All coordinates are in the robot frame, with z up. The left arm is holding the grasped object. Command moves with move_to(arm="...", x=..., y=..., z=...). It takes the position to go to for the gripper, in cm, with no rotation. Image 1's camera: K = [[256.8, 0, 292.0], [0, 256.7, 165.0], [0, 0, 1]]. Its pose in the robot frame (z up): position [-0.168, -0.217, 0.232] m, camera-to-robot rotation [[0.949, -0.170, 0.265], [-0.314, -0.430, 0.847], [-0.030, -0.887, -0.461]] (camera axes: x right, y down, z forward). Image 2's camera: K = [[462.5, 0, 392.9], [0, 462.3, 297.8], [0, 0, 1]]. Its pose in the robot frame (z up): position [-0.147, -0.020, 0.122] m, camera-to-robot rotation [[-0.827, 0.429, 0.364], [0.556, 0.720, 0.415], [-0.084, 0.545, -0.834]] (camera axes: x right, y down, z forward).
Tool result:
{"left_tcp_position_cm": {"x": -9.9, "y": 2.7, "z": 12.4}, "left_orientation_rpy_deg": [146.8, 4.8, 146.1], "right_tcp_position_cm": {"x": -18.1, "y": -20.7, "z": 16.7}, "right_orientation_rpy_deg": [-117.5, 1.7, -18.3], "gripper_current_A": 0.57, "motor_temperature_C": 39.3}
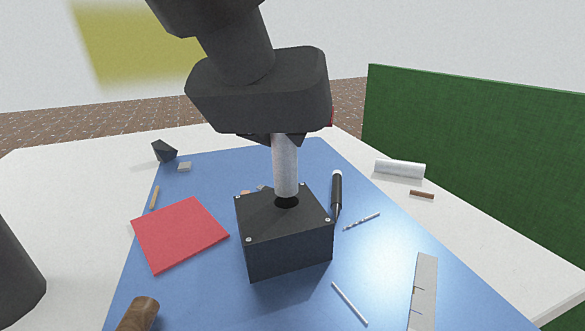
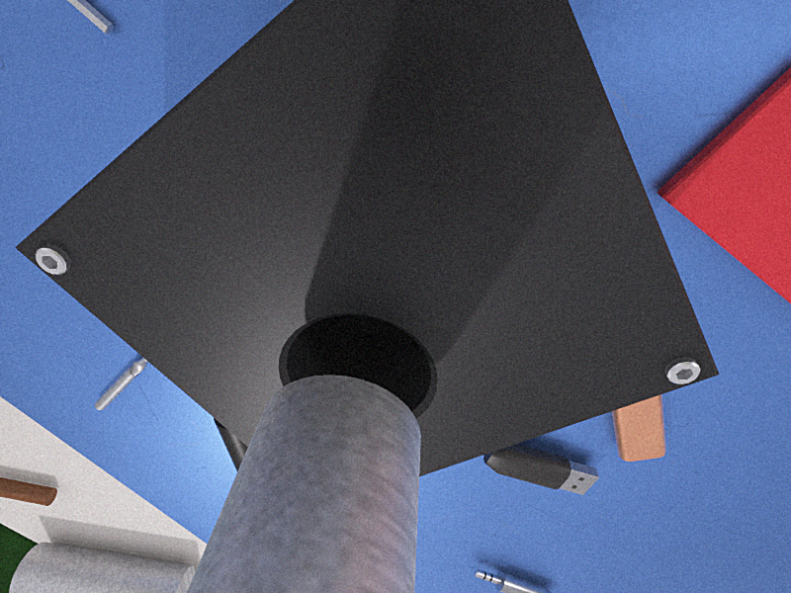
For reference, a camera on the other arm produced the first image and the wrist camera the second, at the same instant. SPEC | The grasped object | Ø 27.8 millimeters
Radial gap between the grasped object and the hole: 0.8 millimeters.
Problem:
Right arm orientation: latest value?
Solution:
[-117.5, 1.7, -18.3]
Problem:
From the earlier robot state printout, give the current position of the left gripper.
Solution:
{"x": -9.9, "y": 2.7, "z": 12.4}
